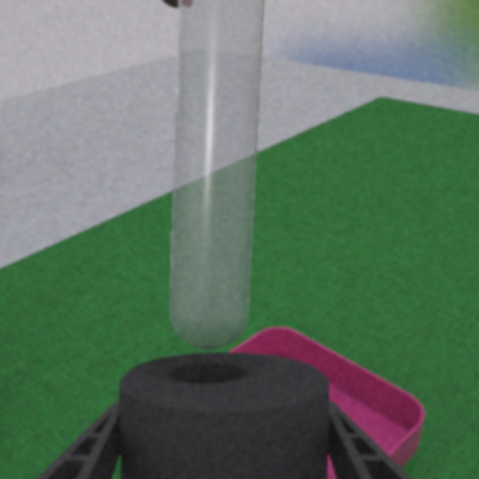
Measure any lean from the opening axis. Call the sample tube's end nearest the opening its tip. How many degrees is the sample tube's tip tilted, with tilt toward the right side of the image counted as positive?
-3°
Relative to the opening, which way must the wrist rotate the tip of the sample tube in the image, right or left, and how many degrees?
Right, 3 degrees
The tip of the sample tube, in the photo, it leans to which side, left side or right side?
left
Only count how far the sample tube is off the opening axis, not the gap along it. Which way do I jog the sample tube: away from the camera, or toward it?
away
